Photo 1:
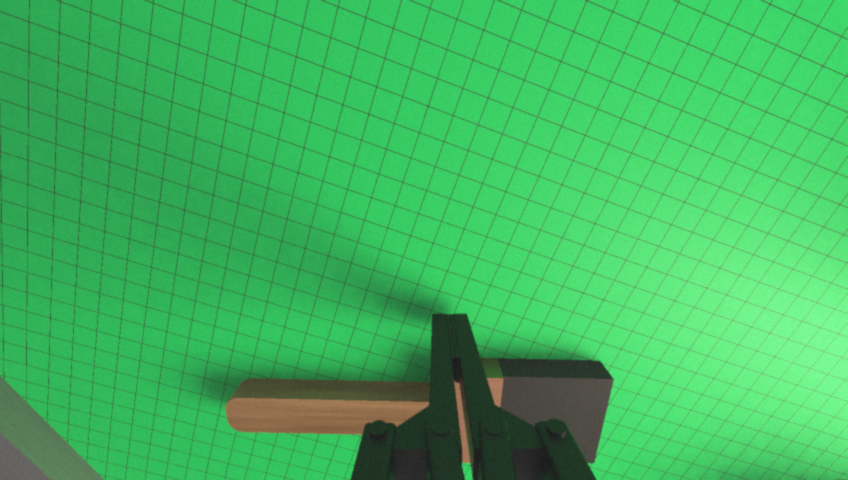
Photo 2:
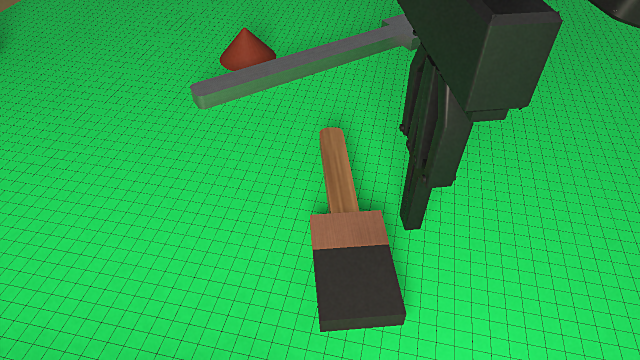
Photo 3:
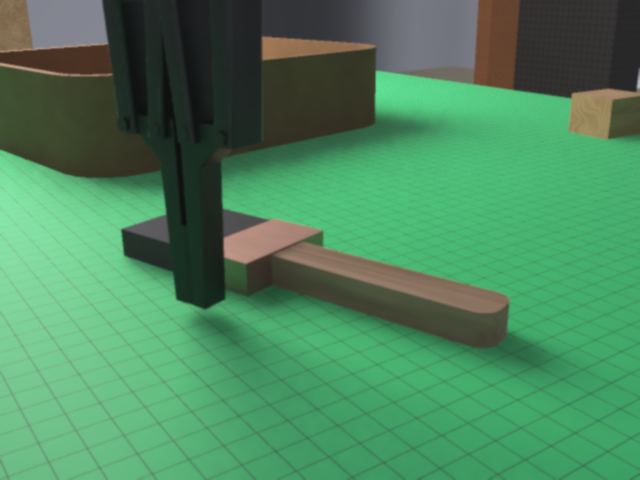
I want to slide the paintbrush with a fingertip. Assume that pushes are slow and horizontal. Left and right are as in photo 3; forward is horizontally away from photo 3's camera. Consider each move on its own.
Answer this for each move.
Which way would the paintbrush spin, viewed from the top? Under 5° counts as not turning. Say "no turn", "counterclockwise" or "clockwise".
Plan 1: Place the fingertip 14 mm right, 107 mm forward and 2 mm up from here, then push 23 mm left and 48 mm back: counterclockwise
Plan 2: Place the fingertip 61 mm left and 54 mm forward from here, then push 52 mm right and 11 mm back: clockwise
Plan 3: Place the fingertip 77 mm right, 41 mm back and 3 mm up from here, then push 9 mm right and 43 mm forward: counterclockwise
